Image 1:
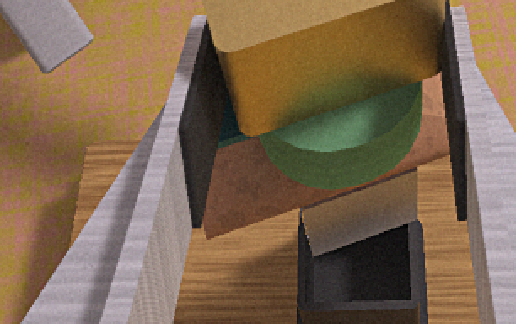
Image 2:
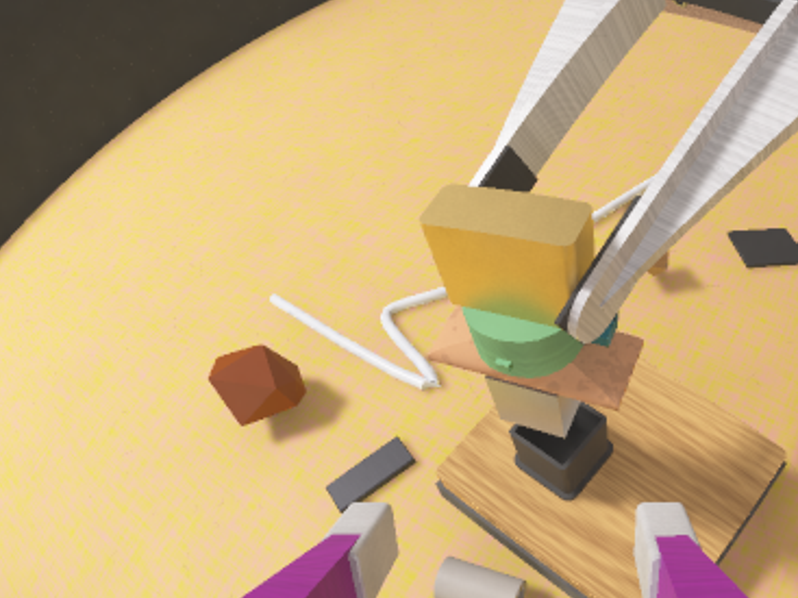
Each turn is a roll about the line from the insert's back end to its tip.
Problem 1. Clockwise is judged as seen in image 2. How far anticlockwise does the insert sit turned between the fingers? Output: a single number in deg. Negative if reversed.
18
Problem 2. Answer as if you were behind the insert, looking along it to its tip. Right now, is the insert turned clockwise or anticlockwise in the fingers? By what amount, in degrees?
18° anticlockwise
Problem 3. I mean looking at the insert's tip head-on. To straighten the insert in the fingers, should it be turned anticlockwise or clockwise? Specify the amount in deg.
18° anticlockwise
